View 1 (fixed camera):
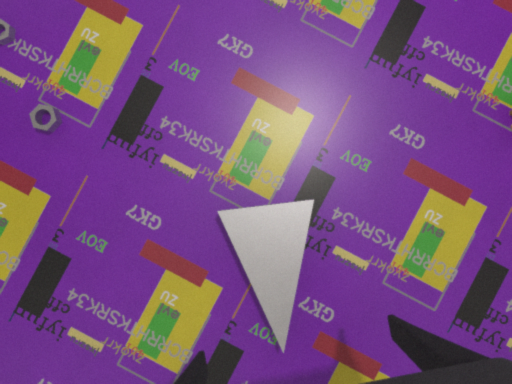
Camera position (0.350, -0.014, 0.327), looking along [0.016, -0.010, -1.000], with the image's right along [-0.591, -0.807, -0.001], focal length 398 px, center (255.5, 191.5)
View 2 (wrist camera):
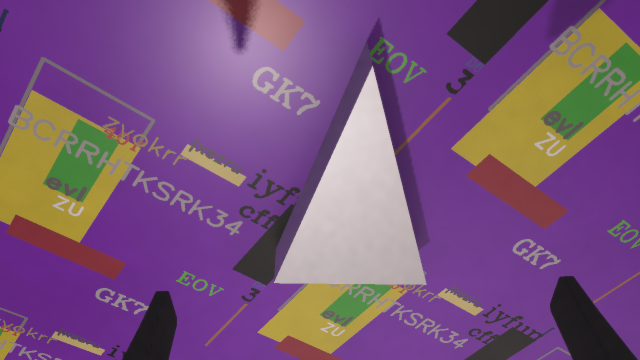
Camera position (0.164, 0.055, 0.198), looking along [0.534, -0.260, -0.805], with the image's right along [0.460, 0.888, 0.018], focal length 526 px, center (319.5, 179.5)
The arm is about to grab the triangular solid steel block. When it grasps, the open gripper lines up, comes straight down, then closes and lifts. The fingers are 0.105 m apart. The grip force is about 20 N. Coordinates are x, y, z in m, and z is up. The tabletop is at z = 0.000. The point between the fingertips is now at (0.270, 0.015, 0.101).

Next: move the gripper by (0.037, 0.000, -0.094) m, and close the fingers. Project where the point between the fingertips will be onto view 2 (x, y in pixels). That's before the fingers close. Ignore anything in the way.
(379, 187)

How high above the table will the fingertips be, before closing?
0.007 m

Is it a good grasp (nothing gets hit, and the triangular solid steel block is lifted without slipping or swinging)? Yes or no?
Yes

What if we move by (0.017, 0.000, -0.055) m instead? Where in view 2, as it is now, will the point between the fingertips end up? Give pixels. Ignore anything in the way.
(369, 211)

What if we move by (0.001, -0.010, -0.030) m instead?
(329, 239)

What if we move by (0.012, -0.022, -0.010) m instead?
(311, 318)

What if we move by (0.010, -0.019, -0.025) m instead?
(318, 276)

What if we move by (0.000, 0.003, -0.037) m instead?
(361, 208)

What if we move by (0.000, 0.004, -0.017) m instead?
(370, 250)

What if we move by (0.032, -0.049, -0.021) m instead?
(271, 348)
